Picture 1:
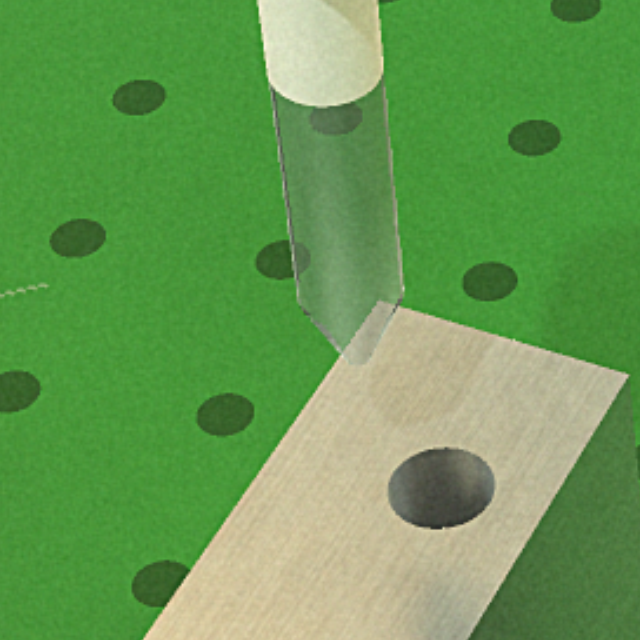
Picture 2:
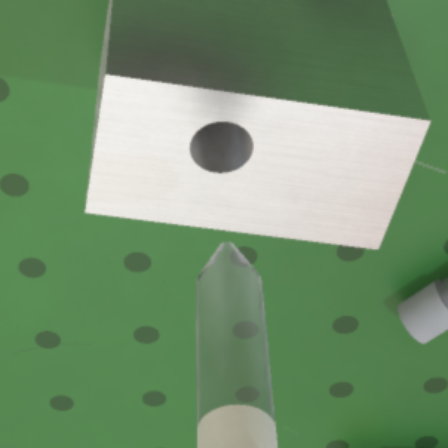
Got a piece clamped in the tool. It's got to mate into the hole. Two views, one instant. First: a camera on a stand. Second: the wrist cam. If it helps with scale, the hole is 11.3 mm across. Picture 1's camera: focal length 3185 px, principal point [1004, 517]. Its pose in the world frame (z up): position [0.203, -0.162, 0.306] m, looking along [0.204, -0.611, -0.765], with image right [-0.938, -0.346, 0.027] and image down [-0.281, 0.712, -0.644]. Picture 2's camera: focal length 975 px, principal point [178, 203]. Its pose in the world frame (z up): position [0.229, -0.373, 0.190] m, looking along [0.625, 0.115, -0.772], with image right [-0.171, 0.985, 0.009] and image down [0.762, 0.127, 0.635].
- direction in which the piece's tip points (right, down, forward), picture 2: [0.01, -0.60, 0.80]
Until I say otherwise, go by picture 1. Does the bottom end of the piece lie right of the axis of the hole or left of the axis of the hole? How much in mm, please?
left, 5.9 mm
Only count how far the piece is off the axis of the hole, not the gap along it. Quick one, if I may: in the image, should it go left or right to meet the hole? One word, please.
right
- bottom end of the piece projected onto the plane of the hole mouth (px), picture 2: [221, 176]
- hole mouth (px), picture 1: [441, 487]
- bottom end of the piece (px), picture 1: [358, 356]
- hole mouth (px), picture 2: [221, 147]
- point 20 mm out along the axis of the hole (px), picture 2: [226, 222]
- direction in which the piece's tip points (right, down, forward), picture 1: [-0.08, 0.65, 0.76]
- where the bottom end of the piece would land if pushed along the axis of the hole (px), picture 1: [381, 480]
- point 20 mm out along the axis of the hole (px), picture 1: [419, 357]
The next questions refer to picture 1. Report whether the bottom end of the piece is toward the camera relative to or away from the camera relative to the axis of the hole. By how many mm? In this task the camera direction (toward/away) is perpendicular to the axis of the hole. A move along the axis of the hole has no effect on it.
away, 2.5 mm
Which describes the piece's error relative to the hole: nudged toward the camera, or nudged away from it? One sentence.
It's nudged away from the camera.
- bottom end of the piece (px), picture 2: [226, 247]
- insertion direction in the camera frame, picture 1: [-0.03, 0.64, 0.76]
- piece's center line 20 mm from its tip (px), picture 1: [341, 212]
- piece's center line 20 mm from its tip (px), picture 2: [231, 333]
